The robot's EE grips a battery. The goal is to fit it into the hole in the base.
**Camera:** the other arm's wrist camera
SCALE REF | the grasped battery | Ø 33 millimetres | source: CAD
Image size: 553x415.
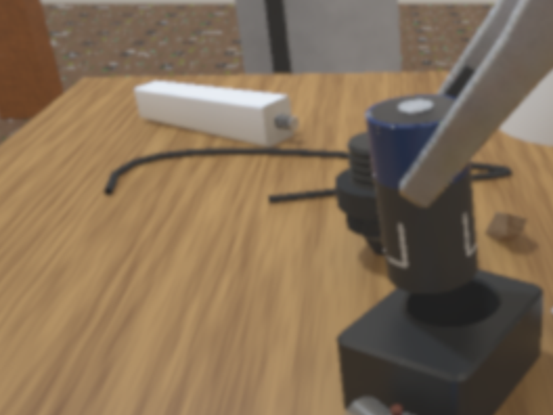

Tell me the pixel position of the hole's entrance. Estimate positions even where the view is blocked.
(452, 299)
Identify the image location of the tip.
(433, 270)
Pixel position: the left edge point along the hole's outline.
(405, 301)
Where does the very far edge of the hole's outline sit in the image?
(451, 276)
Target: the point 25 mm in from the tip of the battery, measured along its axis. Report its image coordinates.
(426, 208)
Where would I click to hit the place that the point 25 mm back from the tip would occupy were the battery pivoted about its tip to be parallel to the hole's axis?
(431, 207)
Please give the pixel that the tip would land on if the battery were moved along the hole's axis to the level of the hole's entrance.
(434, 299)
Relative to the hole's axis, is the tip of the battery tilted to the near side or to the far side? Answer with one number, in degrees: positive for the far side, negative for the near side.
0
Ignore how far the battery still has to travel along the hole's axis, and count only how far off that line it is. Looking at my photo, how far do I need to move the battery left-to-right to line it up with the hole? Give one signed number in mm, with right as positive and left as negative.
+7 mm
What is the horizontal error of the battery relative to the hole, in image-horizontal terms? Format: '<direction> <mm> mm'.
left 7 mm
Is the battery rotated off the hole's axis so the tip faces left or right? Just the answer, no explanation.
Right
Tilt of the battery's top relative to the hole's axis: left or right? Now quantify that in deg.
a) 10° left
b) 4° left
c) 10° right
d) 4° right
b
